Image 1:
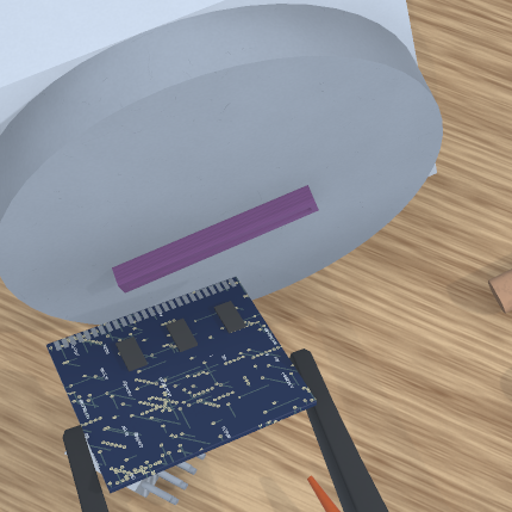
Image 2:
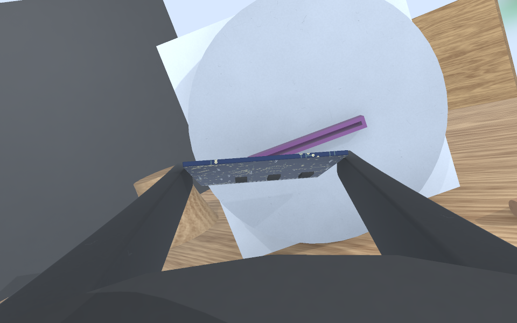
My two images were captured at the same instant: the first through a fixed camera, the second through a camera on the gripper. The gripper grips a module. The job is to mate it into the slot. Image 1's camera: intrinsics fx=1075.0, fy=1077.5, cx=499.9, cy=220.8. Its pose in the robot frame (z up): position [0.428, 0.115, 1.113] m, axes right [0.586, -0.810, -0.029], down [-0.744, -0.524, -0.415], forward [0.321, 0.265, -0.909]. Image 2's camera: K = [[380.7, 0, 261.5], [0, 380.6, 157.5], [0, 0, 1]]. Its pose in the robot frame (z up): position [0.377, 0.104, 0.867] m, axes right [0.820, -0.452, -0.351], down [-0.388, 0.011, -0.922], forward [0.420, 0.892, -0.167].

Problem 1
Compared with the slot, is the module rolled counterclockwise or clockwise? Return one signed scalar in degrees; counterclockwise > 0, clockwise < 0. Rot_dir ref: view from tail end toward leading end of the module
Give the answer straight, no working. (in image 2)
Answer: -16
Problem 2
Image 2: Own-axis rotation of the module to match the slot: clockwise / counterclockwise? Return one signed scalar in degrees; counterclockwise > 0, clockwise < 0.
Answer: 16
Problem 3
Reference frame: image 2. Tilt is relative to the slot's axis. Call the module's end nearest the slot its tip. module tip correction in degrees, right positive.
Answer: 3
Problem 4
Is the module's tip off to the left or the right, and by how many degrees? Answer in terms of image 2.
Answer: The left, 3°
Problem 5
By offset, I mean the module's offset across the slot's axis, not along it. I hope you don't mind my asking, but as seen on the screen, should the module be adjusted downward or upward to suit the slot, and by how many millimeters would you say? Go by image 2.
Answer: Upward, 16.8 mm
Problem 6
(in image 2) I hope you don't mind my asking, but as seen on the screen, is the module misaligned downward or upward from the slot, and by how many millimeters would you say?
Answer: Downward, 16.8 mm
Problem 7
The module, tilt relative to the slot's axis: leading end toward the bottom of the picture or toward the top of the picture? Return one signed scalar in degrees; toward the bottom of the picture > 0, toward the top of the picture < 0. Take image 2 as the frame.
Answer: 21
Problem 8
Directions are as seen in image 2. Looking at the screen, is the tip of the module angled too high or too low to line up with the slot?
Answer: Too low
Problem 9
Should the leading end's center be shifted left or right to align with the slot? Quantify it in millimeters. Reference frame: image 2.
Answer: 22.2 mm right
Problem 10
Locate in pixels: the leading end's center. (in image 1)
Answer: (145, 310)
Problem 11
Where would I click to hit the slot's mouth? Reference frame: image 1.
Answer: (220, 247)
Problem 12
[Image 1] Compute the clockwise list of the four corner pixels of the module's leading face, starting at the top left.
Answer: (48, 343), (233, 276), (234, 280), (49, 347)
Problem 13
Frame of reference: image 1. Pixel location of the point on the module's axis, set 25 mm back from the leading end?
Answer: (175, 367)
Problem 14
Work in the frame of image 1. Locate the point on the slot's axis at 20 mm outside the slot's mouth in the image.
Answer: (244, 307)
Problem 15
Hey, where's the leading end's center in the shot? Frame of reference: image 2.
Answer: (259, 179)
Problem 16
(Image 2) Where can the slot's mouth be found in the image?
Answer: (306, 143)
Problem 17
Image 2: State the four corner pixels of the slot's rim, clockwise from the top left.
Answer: (252, 160), (360, 121), (361, 125), (254, 164)
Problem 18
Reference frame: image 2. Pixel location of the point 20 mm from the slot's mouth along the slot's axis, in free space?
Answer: (312, 149)
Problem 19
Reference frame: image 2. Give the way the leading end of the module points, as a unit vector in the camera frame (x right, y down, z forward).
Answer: [-0.05, 0.19, 0.98]
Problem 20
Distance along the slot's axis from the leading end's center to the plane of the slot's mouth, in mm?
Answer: 4.9 mm
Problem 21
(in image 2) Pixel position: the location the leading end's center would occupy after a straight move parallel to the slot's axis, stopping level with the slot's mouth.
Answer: (259, 177)
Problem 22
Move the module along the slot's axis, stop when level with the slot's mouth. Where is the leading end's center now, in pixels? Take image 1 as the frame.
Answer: (139, 295)
